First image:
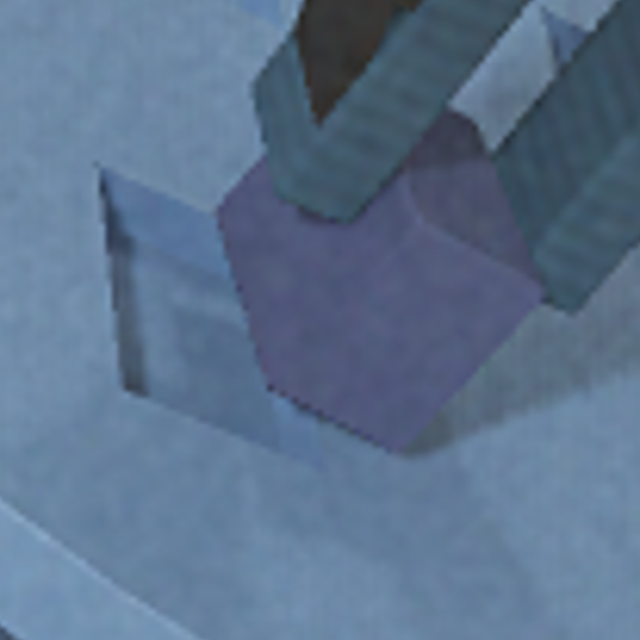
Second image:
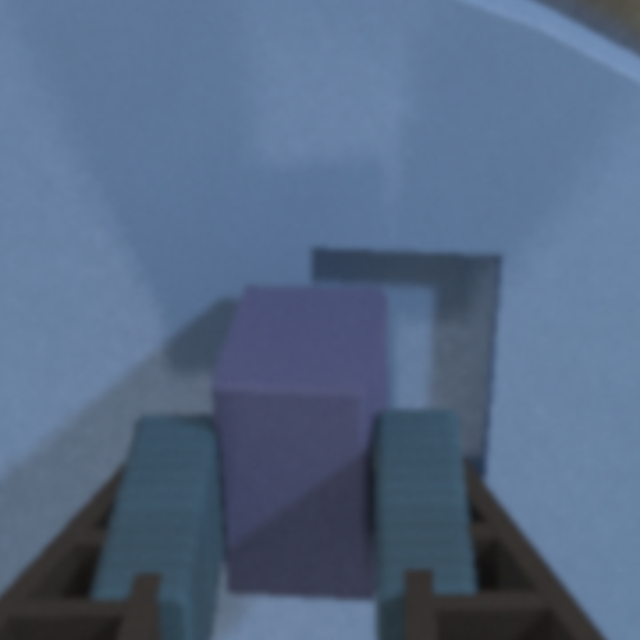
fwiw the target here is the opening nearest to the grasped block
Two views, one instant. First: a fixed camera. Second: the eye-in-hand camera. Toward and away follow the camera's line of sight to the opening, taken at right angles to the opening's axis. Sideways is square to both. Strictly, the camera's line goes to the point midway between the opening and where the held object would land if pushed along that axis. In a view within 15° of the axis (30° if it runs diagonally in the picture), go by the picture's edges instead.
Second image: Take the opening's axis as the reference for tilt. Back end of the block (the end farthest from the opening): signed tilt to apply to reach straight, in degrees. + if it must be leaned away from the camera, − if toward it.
-4°

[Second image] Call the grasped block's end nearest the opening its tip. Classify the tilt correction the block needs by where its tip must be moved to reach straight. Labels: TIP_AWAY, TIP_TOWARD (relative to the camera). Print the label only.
TIP_AWAY

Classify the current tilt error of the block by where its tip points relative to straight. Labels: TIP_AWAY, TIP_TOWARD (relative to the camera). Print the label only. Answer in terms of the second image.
TIP_TOWARD

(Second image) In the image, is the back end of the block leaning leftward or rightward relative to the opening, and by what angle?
Leftward, 6°

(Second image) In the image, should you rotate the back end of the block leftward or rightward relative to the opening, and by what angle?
Rightward, 6°

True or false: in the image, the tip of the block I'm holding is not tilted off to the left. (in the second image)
True

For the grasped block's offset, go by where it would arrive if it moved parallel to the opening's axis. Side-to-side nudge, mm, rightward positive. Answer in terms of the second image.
8.3 mm

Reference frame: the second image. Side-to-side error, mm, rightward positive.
-8.3 mm

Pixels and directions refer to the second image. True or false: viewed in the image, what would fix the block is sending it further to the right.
True

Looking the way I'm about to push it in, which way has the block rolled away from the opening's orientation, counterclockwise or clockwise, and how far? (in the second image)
Counterclockwise, 4°.

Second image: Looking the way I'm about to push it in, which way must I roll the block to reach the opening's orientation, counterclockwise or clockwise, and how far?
Clockwise, 4°.
